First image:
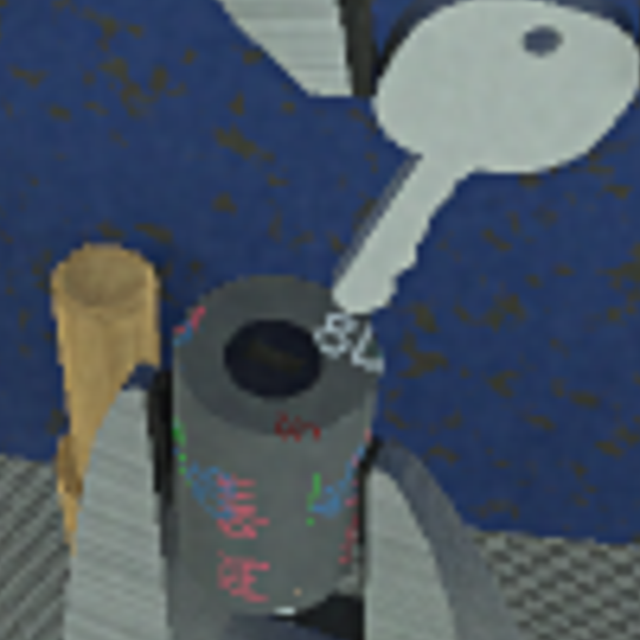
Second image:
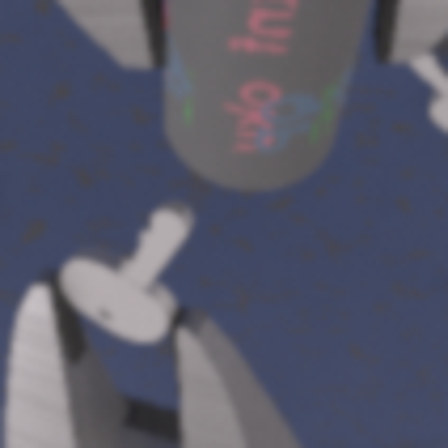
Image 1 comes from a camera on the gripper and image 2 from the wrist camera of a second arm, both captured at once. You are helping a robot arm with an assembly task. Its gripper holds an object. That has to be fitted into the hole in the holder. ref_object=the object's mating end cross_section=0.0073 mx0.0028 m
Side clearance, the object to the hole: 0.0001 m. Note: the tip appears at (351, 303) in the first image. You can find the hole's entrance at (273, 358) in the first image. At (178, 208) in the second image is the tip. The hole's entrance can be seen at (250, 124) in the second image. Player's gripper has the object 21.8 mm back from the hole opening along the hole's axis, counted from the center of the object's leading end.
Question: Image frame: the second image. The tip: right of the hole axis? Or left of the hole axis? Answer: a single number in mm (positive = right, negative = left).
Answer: -10.6
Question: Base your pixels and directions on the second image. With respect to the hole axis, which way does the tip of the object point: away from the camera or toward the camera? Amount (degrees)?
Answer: toward, 1.2 degrees
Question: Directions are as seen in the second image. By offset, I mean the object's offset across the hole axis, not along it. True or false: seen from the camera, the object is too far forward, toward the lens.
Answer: True
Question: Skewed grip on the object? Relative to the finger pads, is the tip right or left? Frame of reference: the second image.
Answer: right
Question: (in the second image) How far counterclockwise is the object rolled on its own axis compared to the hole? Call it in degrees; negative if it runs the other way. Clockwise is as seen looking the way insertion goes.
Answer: 25.3
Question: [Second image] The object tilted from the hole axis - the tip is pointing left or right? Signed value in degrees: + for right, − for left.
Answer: 16.7
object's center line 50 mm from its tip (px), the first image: (539, 27)
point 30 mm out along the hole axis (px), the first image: (283, 207)
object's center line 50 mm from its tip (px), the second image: (108, 307)
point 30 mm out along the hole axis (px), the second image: (236, 217)
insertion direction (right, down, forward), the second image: [0.12, -0.68, -0.72]
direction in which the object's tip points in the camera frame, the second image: [0.40, -0.60, -0.69]
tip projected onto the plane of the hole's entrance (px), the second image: (182, 138)
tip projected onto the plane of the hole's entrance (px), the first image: (339, 407)
